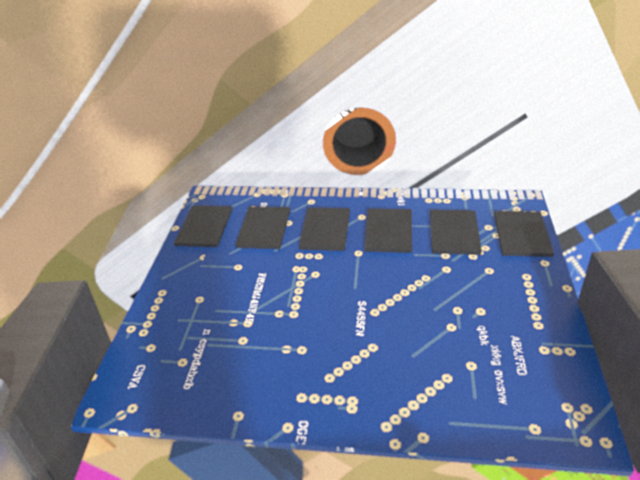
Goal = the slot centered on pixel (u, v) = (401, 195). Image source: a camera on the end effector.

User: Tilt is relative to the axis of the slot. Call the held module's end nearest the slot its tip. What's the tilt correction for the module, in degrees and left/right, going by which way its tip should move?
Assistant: 9° left

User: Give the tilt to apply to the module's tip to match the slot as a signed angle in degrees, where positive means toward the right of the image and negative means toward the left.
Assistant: -9°

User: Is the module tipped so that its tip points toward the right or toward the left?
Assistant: Its tip points toward the right.

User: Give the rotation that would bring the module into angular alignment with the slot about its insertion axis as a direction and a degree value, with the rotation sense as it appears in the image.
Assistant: anticlockwise 34 deg

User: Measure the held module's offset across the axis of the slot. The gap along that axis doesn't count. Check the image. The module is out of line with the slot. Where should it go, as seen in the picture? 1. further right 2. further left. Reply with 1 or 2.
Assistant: 1

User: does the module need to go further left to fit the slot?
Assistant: no

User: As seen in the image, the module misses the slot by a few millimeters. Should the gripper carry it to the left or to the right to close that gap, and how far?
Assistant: To the right, 10.8 mm

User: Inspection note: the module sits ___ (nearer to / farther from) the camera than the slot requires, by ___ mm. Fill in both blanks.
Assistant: Nearer to, 23.5 mm

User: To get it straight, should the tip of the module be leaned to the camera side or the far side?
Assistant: Lean it 3° to the far side.
